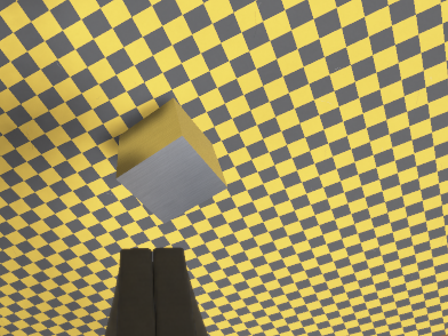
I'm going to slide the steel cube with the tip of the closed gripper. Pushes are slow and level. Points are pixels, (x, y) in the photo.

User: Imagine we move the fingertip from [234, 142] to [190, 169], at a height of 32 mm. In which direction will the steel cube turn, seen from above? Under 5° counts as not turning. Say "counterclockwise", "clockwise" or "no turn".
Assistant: clockwise
